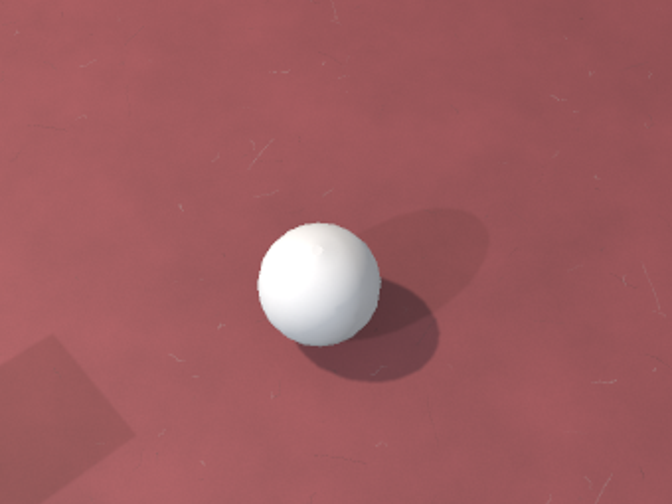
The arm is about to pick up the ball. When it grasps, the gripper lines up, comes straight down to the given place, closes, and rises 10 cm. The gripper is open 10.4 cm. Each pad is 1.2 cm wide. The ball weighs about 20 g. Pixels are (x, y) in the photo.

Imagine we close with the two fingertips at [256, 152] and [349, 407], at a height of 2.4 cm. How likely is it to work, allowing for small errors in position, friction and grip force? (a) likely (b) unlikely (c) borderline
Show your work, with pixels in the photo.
Way in: clear.
The fingers overlap it by 1.6 cm from their tips.
Width at the pads: 3.8 cm
Once gripped, the pads press on it about 10° from head-on.
Weight: about 20 g
Center of mass: [319, 284], 0.5 cm horizontally from the middle of where it's gripped
The pads can hold that.
Answer: a
